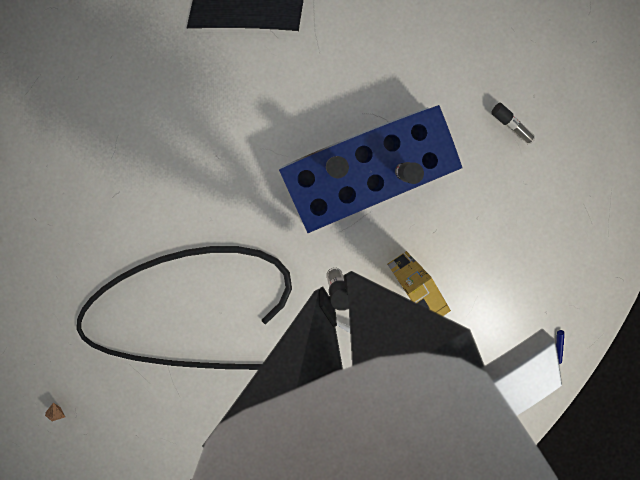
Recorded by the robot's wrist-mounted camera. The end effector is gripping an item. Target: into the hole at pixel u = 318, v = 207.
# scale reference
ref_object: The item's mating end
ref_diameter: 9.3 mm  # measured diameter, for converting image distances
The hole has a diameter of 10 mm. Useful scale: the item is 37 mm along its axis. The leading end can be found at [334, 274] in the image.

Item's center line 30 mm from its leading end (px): [340, 294]
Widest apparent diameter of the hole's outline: 18 px
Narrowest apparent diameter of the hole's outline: 17 px
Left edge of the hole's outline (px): [309, 207]
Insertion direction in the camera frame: [-0.02, -0.24, 0.97]
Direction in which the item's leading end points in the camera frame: [-0.07, -0.23, 0.97]
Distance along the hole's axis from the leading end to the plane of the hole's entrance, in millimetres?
Can't tell exactly when looking along the axis: about 2 to 22 mm. A side view would settle it.
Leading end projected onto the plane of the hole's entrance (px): [333, 270]
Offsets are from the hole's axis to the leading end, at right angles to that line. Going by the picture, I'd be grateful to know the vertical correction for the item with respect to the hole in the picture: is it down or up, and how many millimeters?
Up, 38 mm
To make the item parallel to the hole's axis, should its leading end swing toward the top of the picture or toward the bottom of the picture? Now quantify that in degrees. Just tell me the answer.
Up, 0.6°
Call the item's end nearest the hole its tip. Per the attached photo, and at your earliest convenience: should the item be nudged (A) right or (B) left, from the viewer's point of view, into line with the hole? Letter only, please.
B
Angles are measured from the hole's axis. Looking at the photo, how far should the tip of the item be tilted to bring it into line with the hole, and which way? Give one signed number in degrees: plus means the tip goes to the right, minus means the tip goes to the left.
2.7°
